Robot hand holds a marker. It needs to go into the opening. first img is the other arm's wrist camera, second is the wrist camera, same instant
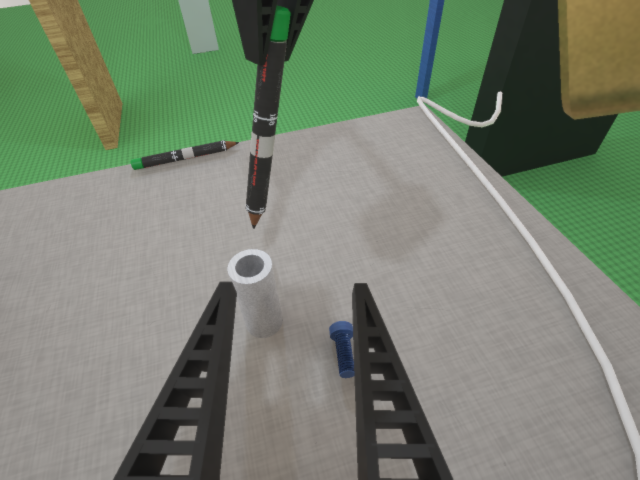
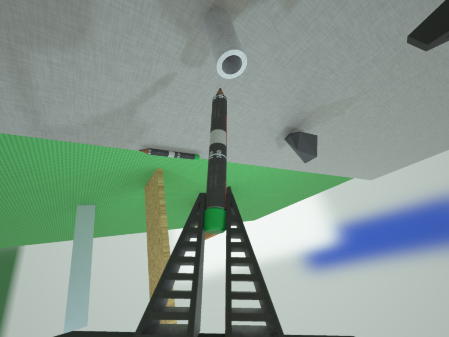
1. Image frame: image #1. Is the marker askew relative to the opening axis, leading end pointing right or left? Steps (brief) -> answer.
Leading end at x=253, y=228
50 mm back along its center line: x=261, y=149
If it were straight, that would be at x=236, y=154
The difference has a component of 25.8 px right
At about 2.09 px/mm, that's 25.8 / 2.09 = 12.3 mm
Its back end leans asin(12.3 / 50) = 14° that way, so its leading end points left
Answer: left
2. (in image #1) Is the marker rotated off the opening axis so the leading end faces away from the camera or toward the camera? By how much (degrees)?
toward, 3°
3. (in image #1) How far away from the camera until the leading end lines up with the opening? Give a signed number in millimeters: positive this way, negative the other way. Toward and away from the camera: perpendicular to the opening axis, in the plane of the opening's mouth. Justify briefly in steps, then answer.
Image #1: leading end at x=253, y=228, opening at x=249, y=265
Image #2: leading end at x=220, y=88, opening at x=231, y=65
Let g be the gap along the axis, d the offset away from image #1's camera, and s the offset to the right in image #1
s ≈ 7.2 mm
In image #1 it looks 20.0 mm out along the axis: 0.65 g + 0.76 d - 0.02 s = 20.0
In image #2 it looks -14.6 mm across the axis (right is positive): -0.81 d - 0.59 s = -14.6
Solving: g = 16.0 mm, d = 12.8 mm
Answer: -12.8
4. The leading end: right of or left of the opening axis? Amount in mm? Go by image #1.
right, 7.2 mm
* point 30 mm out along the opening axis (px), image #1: x=240, y=229
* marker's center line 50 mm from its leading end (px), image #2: x=218, y=136
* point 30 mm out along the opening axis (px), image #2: x=241, y=91
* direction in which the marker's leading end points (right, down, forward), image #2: [0.01, -0.85, 0.52]
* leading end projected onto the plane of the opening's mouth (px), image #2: x=216, y=74
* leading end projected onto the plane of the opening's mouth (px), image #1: x=257, y=247
